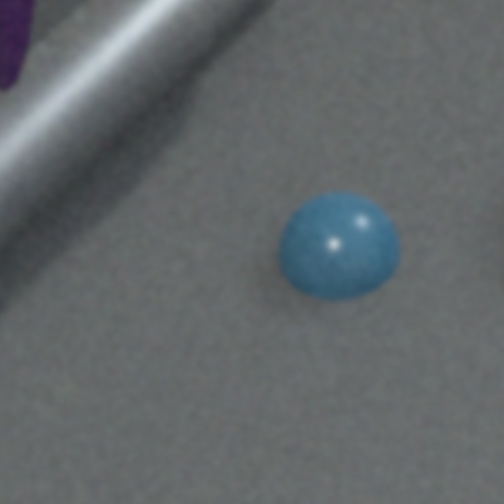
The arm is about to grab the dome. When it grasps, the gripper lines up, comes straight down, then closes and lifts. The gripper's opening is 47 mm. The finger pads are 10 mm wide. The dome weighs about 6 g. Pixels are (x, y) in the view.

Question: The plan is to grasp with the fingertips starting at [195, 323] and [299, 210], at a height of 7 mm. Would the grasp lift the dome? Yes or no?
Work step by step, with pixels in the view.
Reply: Way in: a finger hits the dome at [313, 201].
Answer: No
